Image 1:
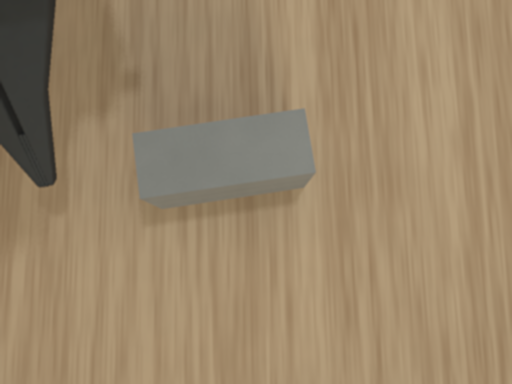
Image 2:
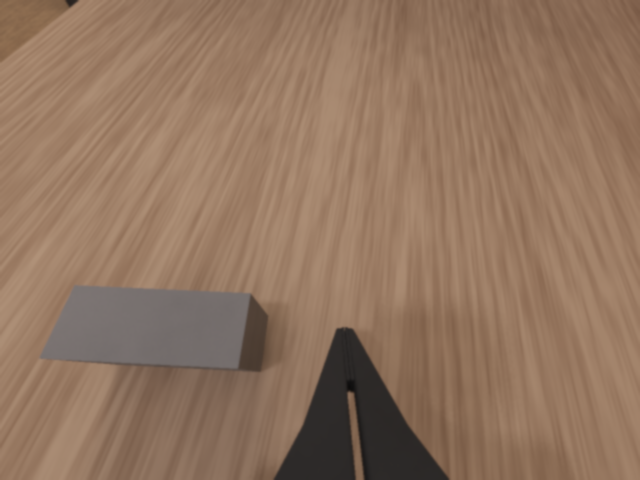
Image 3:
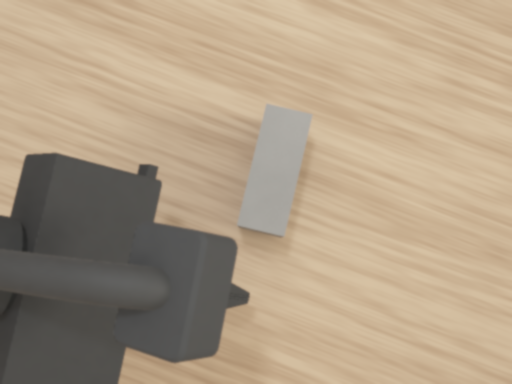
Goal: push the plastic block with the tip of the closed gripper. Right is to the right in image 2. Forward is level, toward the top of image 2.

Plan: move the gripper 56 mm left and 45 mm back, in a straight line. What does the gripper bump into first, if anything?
Nothing

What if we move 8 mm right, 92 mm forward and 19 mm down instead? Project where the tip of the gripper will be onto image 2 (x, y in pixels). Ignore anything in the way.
(348, 184)

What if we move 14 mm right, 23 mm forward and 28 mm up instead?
(388, 251)
